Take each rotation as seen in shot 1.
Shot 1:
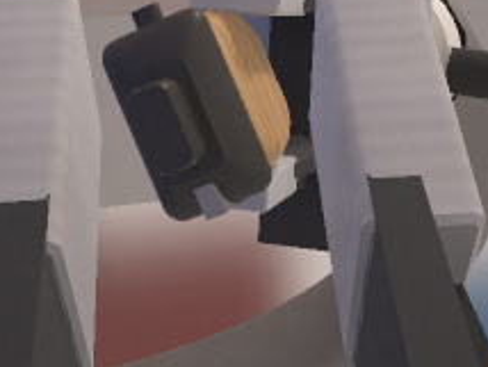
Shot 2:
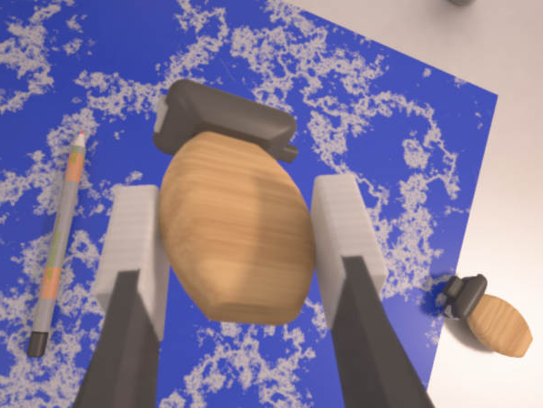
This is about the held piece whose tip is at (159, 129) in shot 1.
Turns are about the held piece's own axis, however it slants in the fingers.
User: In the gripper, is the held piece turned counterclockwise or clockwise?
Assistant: Counterclockwise
